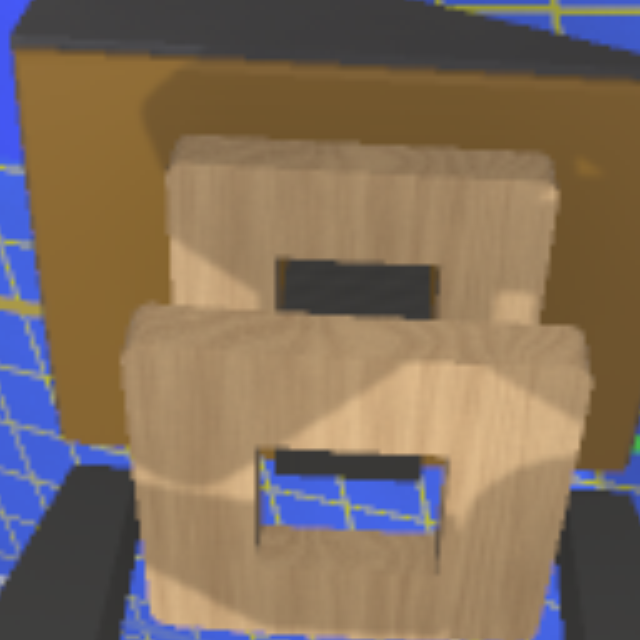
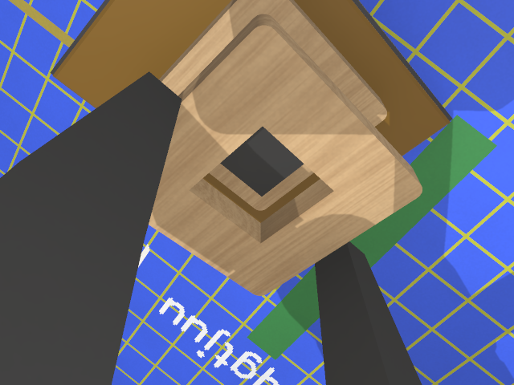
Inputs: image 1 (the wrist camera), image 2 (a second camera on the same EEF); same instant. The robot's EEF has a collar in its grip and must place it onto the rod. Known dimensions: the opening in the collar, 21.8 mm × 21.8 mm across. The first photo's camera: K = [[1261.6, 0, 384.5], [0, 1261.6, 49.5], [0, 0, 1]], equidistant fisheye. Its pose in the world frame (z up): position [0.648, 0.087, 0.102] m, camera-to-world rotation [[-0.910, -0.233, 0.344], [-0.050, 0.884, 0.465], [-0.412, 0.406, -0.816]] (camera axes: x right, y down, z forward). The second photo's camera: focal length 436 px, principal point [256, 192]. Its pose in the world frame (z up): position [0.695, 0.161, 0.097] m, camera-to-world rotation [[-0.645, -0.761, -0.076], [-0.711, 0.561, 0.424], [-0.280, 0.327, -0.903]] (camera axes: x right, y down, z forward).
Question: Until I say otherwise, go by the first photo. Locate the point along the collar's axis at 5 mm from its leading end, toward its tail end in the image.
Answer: [350, 502]

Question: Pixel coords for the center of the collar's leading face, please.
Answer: [351, 471]

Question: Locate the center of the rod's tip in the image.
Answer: [349, 427]

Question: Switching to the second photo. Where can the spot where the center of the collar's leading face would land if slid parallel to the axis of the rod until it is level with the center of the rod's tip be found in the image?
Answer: [261, 155]

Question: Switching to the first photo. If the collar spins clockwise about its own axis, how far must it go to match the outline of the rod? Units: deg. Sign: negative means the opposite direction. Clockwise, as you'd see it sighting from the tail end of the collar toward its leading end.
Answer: 0

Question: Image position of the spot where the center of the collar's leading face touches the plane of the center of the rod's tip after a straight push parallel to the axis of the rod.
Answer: [353, 433]

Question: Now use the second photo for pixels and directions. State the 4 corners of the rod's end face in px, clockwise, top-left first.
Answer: [206, 151], [263, 100], [318, 152], [261, 196]

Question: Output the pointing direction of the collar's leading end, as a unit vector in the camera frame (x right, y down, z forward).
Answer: [0.00, -0.60, 0.80]

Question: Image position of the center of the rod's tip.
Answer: [262, 152]

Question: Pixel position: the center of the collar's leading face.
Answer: [261, 171]

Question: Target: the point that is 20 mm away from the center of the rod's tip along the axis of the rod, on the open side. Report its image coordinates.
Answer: [263, 205]

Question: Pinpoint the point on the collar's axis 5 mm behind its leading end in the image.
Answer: [261, 184]

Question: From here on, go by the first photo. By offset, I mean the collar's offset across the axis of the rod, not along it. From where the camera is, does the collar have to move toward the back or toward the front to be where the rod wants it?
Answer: front

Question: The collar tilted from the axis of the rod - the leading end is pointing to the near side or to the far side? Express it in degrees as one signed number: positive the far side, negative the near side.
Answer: 0
